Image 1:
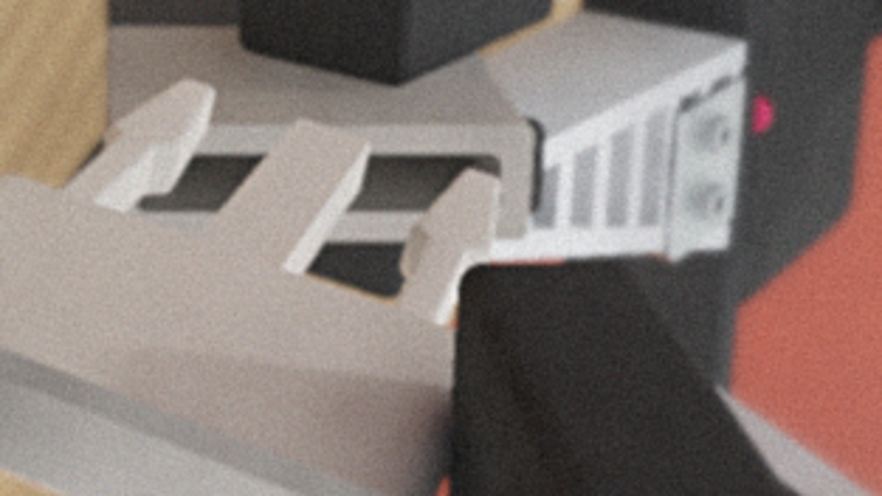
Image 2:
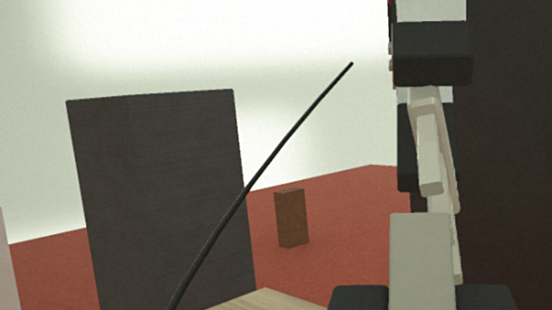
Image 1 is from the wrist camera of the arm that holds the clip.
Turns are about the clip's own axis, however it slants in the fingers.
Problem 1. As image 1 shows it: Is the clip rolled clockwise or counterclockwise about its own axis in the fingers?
Clockwise

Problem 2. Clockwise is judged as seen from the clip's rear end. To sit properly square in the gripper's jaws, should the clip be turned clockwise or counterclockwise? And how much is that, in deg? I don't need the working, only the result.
11 degrees counterclockwise

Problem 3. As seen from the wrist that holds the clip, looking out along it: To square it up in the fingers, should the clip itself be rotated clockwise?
No
